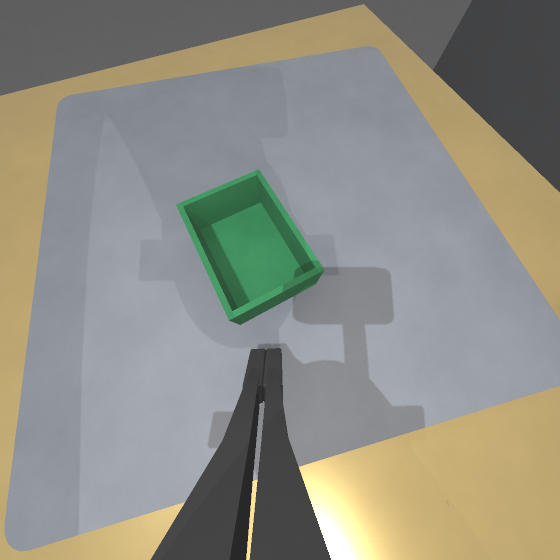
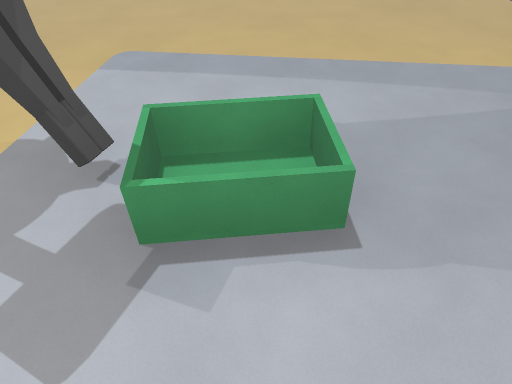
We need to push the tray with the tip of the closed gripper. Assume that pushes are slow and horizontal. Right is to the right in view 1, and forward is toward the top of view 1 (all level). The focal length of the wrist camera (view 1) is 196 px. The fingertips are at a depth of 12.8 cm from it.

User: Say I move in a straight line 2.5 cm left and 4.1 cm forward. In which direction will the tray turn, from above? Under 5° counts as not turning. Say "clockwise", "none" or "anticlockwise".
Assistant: clockwise

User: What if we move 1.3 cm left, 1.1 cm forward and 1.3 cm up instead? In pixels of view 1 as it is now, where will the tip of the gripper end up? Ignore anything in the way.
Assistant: [243, 339]
